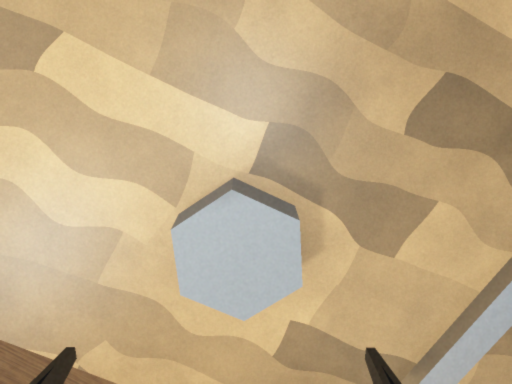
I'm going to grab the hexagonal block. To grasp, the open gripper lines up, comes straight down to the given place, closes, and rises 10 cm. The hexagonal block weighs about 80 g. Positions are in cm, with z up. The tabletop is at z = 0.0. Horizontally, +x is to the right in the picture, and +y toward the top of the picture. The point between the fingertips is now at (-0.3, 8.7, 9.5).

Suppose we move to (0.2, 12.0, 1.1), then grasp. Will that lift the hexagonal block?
No

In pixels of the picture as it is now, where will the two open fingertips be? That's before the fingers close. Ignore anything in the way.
(141, 193) and (336, 194)

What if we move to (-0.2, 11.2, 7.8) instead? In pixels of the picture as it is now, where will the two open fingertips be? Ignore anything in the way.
(88, 267) and (361, 268)
